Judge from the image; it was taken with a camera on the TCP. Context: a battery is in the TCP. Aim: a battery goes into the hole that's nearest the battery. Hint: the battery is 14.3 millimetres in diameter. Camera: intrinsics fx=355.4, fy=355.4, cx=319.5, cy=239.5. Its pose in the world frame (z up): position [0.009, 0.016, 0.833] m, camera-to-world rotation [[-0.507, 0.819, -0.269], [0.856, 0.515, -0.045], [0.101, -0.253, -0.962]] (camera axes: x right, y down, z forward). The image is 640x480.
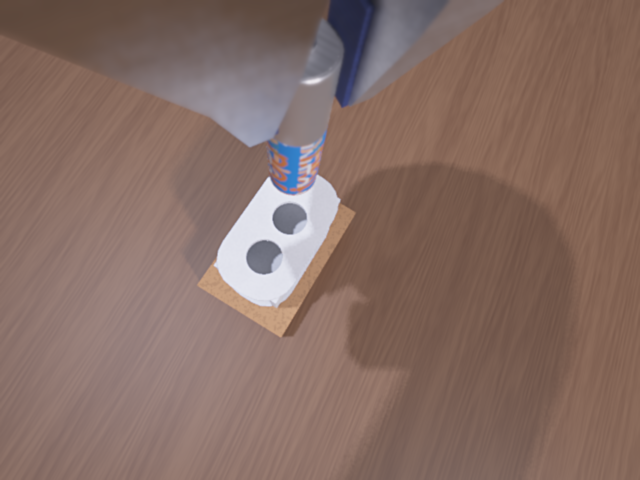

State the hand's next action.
It's lined up and straight, so guide it straight in.
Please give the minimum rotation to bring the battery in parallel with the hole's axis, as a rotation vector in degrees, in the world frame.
[0, 0, 0]
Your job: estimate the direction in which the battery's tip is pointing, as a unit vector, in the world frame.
[0.00, 0.00, -1.00]
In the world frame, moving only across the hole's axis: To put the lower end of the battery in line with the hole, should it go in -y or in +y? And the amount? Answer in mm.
-y, 0.1 mm
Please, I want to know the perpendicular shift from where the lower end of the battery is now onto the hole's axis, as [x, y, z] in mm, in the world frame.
[0.0, -0.1, 0.0]
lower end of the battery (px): [292, 174]
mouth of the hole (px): [289, 217]
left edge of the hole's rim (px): [271, 216]
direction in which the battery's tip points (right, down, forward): [-0.10, 0.25, 0.96]
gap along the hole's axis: 42.3 mm
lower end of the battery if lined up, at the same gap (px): [292, 174]
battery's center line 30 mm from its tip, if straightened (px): [296, 115]
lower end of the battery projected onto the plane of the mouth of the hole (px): [290, 217]
